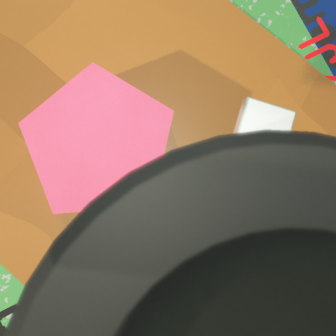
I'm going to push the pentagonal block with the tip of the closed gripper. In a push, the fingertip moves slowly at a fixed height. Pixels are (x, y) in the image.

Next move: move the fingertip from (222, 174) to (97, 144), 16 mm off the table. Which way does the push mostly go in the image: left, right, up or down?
left

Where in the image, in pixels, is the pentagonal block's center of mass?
(102, 145)

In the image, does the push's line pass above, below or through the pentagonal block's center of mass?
Through it

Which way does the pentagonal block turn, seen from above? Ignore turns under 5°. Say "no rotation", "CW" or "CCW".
no rotation
